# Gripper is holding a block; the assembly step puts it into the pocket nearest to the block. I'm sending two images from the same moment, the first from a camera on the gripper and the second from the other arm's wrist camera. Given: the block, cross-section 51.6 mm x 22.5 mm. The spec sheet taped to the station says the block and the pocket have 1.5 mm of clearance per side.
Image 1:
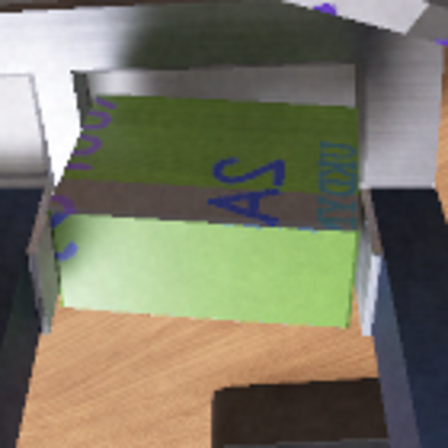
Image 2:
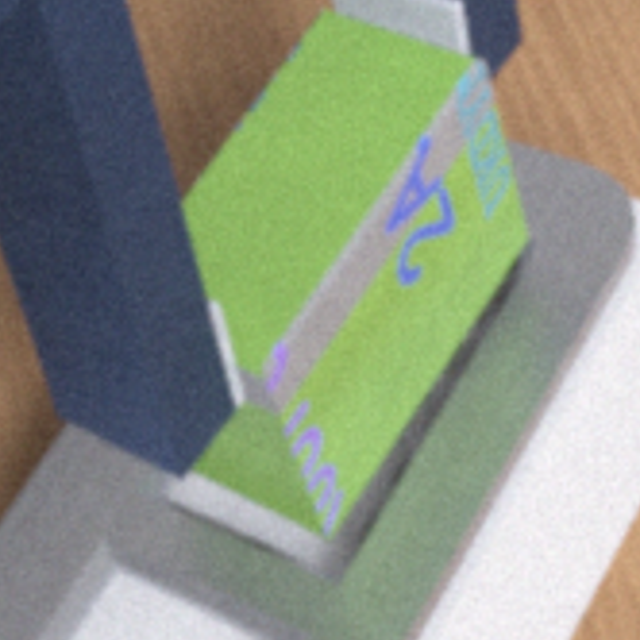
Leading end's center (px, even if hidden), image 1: [226, 146]
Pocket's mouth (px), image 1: [222, 128]
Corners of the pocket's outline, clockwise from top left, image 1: [81, 78], [356, 69], [355, 175], [99, 182]
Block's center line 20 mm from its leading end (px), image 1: [215, 204]
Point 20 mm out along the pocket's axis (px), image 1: [216, 186]
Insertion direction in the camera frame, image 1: [0.05, -0.57, 0.82]
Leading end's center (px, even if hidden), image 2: [355, 354]
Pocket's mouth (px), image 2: [339, 366]
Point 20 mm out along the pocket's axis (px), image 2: [317, 278]
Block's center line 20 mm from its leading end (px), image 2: [325, 269]
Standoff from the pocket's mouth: 0.3 cm
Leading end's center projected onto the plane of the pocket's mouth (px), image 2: [358, 367]
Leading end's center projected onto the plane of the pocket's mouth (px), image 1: [227, 137]
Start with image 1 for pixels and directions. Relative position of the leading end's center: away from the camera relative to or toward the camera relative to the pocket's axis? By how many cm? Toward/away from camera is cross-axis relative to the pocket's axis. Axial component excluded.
Away, 0.2 cm
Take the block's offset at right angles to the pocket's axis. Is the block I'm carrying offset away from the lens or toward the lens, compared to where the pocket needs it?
It's offset away from the lens.
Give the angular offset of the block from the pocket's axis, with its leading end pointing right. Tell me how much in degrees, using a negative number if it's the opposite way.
3
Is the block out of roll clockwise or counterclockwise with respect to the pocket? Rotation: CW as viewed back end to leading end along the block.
Clockwise
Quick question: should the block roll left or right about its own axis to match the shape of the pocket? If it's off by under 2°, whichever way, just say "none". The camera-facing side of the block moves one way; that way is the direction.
Left
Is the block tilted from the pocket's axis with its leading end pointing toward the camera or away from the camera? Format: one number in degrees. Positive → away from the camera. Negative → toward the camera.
1
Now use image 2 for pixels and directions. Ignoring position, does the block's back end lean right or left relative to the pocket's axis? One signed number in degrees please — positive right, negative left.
-3
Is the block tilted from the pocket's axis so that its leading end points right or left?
Right
